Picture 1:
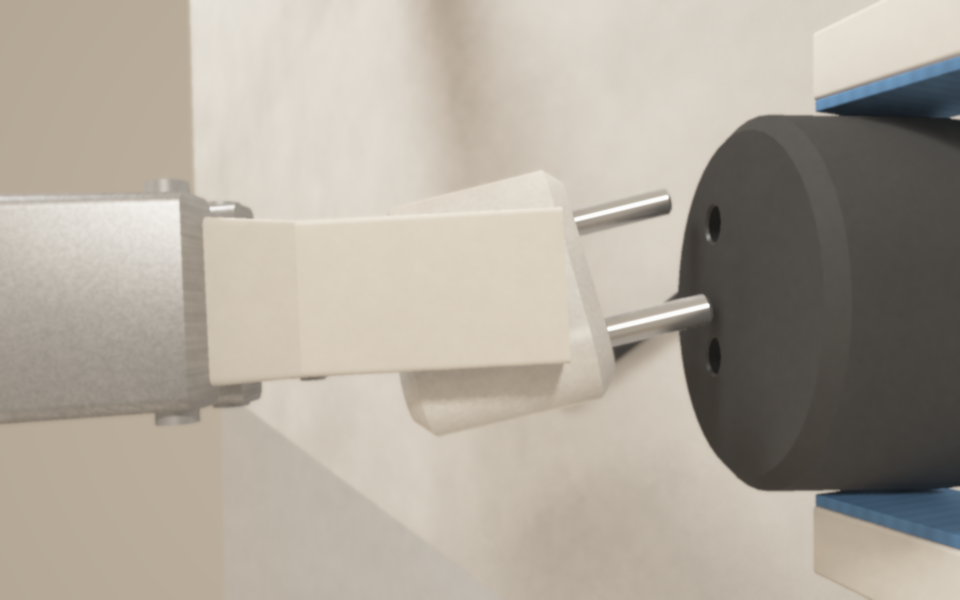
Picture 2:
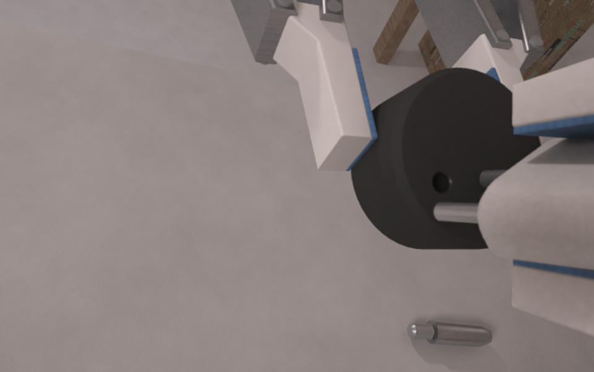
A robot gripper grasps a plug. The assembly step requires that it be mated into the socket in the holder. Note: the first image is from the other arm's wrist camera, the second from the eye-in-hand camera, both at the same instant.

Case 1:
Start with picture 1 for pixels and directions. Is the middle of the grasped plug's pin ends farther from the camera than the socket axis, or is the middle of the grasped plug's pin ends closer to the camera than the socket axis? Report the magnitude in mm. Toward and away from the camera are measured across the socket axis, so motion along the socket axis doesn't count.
3.5 mm farther
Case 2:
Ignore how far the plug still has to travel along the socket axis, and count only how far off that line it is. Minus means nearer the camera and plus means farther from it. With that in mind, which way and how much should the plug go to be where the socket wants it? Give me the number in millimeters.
-3.5 mm
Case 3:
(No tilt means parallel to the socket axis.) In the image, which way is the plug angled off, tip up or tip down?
Tip up
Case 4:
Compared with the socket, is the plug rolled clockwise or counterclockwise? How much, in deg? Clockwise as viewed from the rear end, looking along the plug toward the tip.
27° counterclockwise
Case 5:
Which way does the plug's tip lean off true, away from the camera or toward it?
Toward
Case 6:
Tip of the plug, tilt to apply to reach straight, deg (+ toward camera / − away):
-6°
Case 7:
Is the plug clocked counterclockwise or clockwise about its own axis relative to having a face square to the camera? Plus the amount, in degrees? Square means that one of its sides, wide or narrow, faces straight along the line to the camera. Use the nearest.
27° counterclockwise
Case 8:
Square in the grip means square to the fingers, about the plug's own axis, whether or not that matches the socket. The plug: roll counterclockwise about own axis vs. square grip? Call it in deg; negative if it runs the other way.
25
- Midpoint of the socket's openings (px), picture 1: [712, 289]
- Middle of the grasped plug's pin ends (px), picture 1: [688, 251]
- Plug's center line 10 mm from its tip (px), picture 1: [622, 267]
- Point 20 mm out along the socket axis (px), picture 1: [575, 289]
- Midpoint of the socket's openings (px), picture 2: [472, 183]
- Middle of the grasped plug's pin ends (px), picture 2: [461, 194]
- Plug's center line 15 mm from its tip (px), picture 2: [518, 195]
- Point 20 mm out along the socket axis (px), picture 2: [535, 171]
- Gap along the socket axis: 2.5 mm
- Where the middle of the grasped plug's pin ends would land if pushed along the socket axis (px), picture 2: [455, 195]
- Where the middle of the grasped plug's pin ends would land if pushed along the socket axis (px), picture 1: [704, 252]
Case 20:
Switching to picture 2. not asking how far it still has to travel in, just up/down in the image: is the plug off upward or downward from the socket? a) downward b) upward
a
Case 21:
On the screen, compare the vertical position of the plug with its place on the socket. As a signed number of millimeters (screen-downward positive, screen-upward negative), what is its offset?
+2.2 mm
